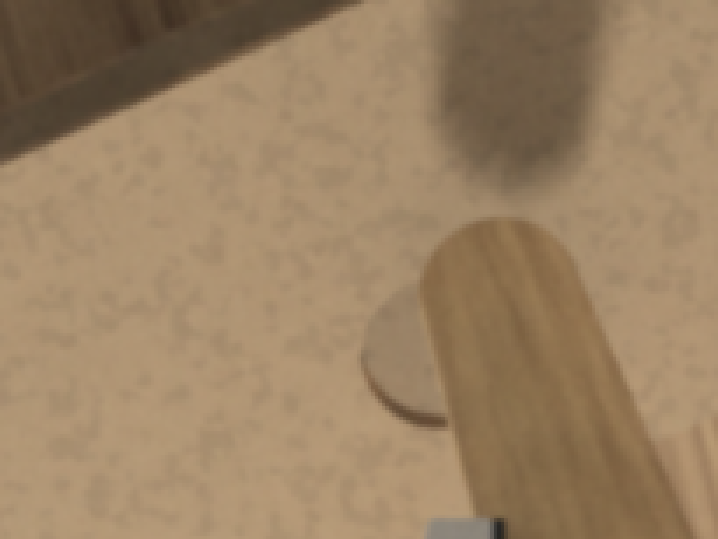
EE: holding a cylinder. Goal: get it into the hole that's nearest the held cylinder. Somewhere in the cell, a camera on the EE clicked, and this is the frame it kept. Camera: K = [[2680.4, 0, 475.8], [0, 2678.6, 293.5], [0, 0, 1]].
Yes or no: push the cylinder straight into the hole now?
No. Tilt the cylinder's back end 3° left, pivoting on its tip. Move the cylinder 5.3 mm left and 7.1 mm away from the camera. Then push it straight in.

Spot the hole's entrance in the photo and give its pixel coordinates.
[442, 353]

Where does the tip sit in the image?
[499, 294]

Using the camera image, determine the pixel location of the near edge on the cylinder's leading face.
[490, 217]

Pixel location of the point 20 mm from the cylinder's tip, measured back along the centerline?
[529, 381]

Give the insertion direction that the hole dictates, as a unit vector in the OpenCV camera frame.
[-0.04, -0.33, 0.94]

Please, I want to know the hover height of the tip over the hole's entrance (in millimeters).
6.8

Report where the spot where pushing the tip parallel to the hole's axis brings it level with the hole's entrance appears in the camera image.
[495, 267]
